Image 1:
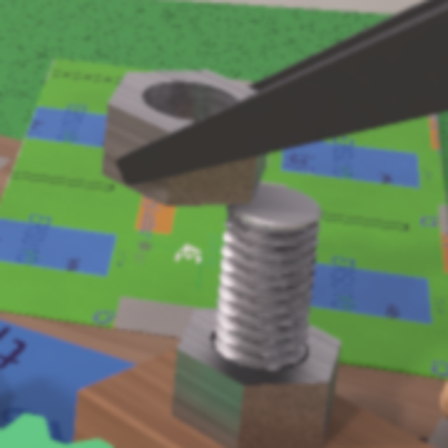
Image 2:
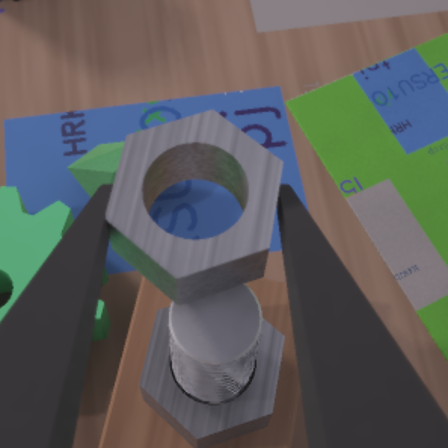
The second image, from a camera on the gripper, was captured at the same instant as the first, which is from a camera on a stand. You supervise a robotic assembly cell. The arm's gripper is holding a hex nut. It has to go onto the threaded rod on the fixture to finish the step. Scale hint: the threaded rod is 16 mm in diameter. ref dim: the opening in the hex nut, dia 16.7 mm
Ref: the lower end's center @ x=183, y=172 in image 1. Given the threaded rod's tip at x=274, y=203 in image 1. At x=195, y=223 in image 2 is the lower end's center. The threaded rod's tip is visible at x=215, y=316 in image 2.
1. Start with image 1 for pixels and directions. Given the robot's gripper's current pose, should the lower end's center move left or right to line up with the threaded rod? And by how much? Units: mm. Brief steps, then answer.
Lower end at x=183, y=172, threaded rod at x=274, y=203
Gap along the axis ≈ 1.7 mm
Pushed straight on, it lands at x=182, y=181
Its miss has a component of 93.6 px left
Scale that way ≈ 6.0 px/mm
Offset = 93.6 / 6.0 = 15.6 mm
Final answer: 15.6 mm right

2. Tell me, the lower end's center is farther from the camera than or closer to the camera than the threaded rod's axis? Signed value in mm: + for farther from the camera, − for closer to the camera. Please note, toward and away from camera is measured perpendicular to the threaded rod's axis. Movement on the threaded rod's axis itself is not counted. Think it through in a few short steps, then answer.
Image 1: lower end at x=183, y=172, threaded rod at x=274, y=203
Image 2: lower end at x=195, y=223, threaded rod at x=215, y=316
Let g be the gap along the axis, d the offset away from image 1's camera, and s the offset to the right in image 1
s ≈ -15.6 mm
In image 1 it looks 3.1 mm out along the axis: 0.9 g + 0.43 d + 0.01 s = 3.1
In image 2 it looks -4.3 mm across the axis (right is positive): 0.86 d + 0.5 s = -4.3
Solving: g = 1.7 mm, d = 4.1 mm
Final answer: 4.1
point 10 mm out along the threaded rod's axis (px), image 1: x=280, y=149
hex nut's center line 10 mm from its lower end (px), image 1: x=189, y=119
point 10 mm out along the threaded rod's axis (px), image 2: x=216, y=296
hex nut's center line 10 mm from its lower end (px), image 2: x=195, y=199
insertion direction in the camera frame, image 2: [-0.01, 0.48, 0.88]
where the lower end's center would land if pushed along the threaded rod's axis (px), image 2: x=195, y=227

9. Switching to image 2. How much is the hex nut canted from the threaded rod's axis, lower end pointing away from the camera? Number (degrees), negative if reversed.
1

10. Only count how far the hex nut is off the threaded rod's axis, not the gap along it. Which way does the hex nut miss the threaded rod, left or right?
left

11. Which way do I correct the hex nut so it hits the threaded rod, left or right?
right
